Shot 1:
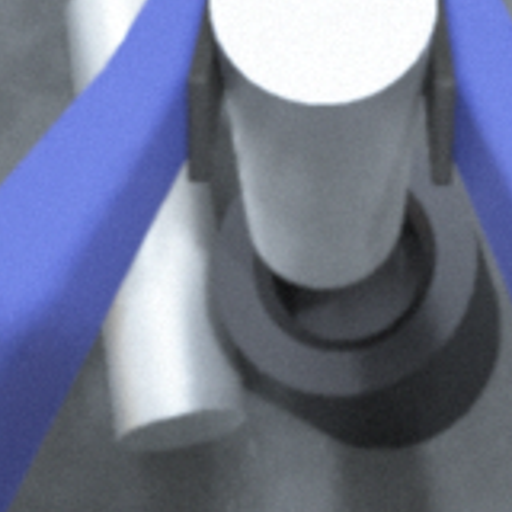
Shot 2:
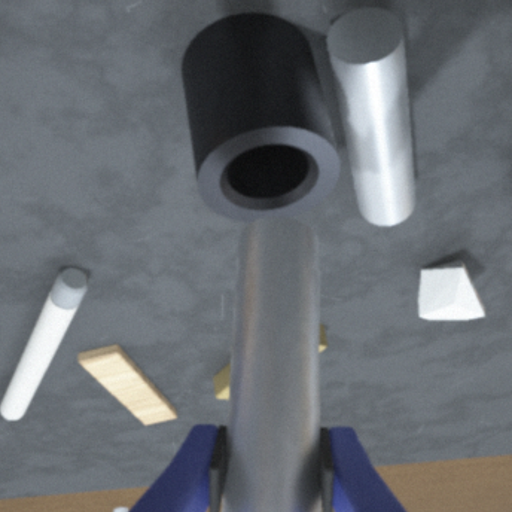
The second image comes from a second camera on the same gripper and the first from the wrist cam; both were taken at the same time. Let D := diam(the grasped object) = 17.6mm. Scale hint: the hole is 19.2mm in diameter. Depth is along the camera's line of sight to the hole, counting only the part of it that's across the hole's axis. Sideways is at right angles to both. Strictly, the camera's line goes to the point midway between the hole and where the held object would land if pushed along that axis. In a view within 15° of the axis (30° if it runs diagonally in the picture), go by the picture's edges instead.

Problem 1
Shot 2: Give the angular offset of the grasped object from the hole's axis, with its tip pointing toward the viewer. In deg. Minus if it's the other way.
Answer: -5
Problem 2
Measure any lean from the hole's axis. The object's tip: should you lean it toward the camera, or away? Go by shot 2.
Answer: toward
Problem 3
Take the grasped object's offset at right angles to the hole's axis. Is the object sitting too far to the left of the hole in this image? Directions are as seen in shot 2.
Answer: Yes
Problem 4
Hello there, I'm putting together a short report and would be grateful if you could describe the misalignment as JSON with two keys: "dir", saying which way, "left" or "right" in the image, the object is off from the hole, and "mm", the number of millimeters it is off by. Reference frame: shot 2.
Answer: {"dir": "left", "mm": 1}
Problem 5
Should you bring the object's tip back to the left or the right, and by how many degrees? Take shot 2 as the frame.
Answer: The left, 10°
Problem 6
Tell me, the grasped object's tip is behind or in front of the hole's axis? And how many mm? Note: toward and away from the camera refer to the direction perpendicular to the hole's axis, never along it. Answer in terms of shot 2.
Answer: 0 mm
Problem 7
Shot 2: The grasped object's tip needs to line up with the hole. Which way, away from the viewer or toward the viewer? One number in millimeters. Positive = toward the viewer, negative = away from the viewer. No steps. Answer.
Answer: 0
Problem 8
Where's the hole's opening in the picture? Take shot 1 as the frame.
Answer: (344, 257)
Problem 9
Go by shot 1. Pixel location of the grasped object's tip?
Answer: (325, 209)
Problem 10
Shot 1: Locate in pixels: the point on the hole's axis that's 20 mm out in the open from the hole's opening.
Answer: (314, 205)
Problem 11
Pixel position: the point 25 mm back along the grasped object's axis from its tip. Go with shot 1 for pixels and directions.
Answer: (324, 145)
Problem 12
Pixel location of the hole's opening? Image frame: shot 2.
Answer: (269, 179)
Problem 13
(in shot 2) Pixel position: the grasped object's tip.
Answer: (278, 242)
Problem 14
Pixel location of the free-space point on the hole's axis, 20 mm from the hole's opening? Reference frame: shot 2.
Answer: (283, 251)
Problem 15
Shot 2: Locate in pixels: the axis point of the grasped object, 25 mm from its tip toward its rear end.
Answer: (275, 340)
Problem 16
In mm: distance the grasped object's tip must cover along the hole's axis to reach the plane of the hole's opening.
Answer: 17 mm
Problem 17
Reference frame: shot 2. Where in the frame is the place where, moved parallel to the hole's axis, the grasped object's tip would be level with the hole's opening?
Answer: (266, 180)
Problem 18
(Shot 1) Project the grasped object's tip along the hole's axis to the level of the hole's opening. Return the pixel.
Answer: (350, 254)
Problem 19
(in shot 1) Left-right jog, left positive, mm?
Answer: 1 mm
